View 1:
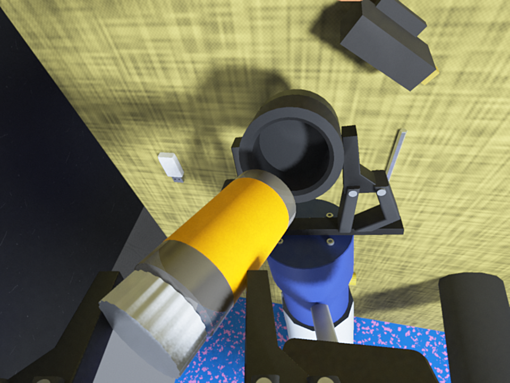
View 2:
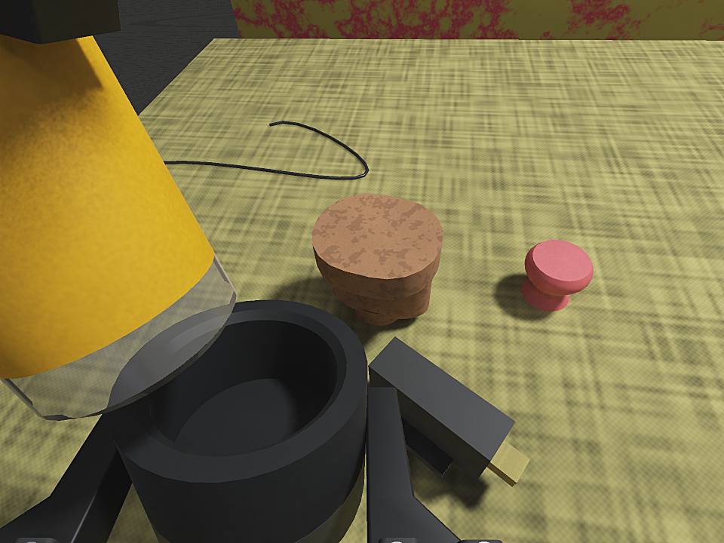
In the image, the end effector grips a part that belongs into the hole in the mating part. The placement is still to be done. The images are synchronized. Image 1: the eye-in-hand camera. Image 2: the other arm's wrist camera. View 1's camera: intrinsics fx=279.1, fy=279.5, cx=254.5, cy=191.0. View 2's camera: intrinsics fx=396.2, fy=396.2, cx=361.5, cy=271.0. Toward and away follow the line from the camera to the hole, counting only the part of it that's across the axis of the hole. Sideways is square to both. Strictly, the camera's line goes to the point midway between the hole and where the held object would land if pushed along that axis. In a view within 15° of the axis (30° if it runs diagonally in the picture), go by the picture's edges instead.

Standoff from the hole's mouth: 16.0 mm
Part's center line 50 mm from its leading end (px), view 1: [201, 270]
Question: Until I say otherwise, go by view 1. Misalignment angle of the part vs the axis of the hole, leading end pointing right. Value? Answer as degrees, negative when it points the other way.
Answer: 17.7
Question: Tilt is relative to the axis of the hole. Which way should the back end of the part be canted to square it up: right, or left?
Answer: It should be canted right.
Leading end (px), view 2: [148, 345]
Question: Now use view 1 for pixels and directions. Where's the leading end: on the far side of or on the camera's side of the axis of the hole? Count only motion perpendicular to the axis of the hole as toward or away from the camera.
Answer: Far side
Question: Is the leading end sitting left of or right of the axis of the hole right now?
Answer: Left
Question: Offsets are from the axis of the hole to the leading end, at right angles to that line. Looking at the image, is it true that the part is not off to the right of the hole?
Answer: Yes
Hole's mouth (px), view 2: [246, 366]
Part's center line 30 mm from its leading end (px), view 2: [25, 181]
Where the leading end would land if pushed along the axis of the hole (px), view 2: [169, 410]
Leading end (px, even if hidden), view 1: [265, 198]
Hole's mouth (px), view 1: [289, 159]
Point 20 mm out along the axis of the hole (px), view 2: [233, 289]
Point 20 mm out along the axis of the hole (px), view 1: [285, 179]
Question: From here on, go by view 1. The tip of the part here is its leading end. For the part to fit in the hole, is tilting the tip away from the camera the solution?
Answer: Yes
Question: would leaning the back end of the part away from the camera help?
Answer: no
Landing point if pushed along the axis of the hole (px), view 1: [270, 182]
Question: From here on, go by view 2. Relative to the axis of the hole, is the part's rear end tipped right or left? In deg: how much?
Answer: Left, 16.6°
